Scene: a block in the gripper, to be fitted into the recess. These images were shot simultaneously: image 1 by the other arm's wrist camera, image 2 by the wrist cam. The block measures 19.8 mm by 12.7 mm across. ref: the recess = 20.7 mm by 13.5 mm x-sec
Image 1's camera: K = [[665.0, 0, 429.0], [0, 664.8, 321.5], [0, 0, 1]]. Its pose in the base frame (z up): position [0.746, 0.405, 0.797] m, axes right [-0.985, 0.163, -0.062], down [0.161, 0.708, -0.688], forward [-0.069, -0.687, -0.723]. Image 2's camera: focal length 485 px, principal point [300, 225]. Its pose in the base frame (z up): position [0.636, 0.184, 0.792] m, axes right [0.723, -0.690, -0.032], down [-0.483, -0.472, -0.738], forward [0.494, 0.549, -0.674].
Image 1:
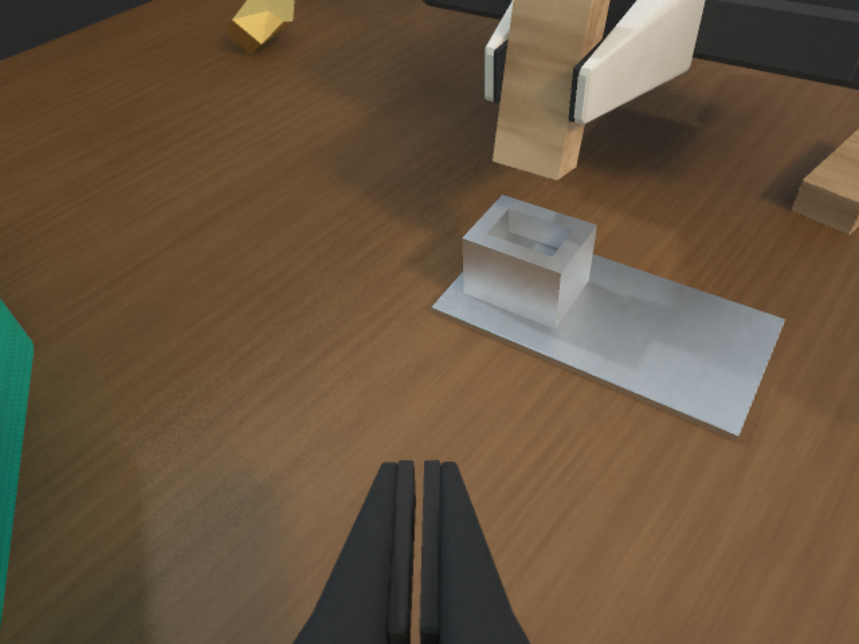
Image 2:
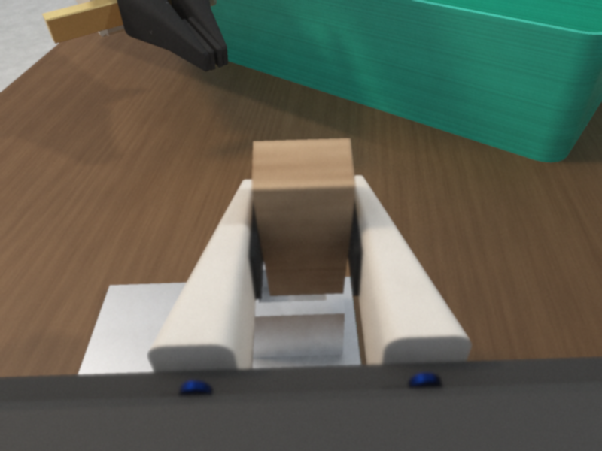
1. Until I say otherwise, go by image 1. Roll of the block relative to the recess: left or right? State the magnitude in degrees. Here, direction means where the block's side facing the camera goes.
0°
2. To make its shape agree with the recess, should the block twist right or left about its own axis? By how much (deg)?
0°
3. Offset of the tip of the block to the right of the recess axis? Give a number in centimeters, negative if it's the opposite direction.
0.02
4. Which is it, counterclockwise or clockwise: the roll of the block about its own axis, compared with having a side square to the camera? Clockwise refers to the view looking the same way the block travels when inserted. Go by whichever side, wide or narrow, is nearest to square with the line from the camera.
Clockwise
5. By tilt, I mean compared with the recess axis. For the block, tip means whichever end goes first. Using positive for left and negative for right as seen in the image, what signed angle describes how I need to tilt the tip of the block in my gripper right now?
-6°
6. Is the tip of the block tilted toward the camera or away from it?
toward
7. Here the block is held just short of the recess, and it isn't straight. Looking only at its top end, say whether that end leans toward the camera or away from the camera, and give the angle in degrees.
Away from the camera, 13°
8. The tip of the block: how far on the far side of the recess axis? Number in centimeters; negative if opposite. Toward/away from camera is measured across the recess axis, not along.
1.06
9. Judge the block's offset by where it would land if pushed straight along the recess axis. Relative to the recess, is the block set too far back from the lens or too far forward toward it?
Too far back from the lens, 10.6 mm.
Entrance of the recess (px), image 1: [529, 231]
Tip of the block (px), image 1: [534, 165]
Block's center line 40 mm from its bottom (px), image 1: [560, 9]
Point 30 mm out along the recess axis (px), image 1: [535, 138]
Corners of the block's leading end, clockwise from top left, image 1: [492, 162], [513, 150], [575, 167], [557, 181]
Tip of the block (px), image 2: [306, 274]
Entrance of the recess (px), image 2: [292, 284]
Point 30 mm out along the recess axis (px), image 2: [287, 212]
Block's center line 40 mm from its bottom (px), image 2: [303, 185]
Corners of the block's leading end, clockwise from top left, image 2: [270, 256], [340, 253], [343, 294], [270, 296]
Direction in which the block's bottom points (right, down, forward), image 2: [0.02, 0.55, 0.83]
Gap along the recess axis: 1.52 cm
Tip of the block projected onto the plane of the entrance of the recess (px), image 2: [307, 308]
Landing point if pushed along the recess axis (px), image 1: [531, 209]
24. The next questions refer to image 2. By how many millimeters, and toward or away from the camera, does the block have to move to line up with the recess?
9.7 mm away from the camera.
